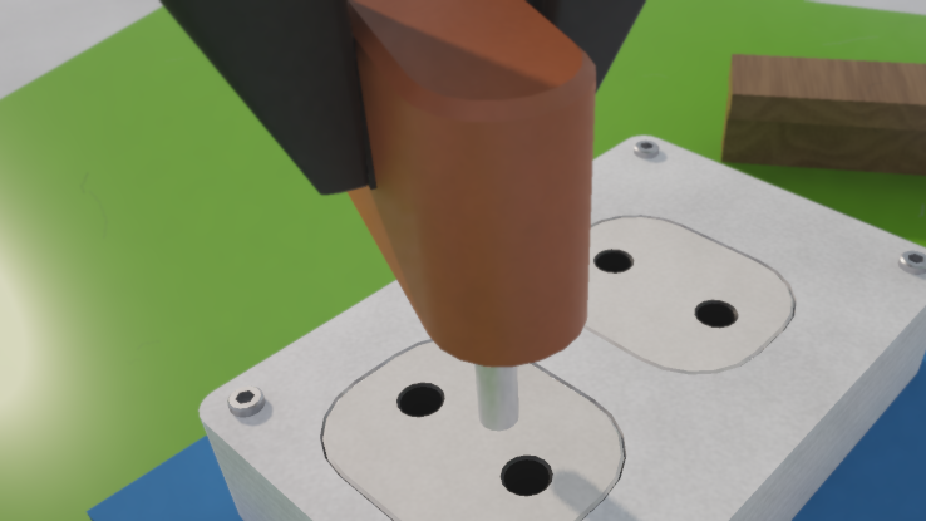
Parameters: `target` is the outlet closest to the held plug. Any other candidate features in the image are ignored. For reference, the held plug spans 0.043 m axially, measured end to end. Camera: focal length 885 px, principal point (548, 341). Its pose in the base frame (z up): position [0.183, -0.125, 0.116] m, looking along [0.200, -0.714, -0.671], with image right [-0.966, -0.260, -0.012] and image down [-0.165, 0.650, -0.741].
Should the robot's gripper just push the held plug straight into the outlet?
Not yet. Twist the held plug 22.1° counterclockwise, as seen from its tail end. Then guide it straight in.
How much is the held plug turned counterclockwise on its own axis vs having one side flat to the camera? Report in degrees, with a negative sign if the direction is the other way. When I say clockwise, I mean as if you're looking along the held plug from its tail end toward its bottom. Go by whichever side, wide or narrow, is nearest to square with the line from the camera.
+18.2
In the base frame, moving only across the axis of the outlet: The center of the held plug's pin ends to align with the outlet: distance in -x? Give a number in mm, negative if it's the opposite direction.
-0.2
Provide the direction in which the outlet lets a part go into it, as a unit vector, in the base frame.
[0.00, 0.00, -1.00]
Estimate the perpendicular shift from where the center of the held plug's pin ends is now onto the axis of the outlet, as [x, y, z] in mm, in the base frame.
[0.2, 0.3, 0.0]
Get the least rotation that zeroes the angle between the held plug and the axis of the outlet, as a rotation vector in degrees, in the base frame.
[0, 1, 0]
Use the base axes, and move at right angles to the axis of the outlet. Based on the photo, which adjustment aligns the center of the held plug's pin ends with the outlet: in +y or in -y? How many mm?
+y, 0.3 mm
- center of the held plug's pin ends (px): (466, 364)
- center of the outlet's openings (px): (471, 435)
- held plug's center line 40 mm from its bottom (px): (436, 28)
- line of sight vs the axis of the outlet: 42.1°
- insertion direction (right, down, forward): [0.01, 0.74, 0.67]
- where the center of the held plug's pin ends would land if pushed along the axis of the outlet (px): (473, 434)
